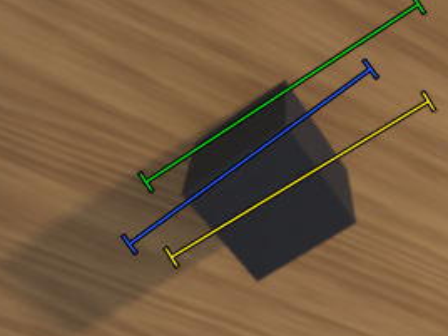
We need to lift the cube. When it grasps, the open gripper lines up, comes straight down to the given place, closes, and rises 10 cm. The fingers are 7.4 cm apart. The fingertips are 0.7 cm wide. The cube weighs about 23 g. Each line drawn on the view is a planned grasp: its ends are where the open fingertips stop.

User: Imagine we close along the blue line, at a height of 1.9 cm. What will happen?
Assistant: It's held firmly, and lifts cleanly.
